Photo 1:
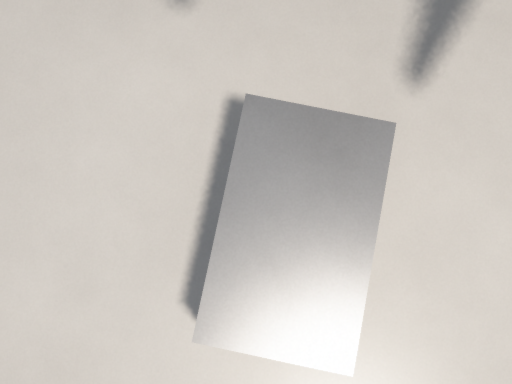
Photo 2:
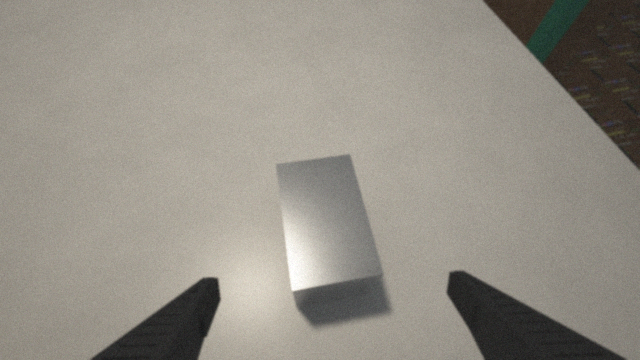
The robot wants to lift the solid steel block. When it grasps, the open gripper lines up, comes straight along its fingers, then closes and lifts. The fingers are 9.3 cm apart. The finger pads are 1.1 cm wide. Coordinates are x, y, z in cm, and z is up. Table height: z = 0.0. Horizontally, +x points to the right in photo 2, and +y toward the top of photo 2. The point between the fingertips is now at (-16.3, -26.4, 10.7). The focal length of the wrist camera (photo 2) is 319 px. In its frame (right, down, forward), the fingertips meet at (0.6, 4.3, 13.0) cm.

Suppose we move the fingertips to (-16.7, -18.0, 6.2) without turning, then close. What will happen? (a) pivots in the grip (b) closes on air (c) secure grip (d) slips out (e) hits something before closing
b
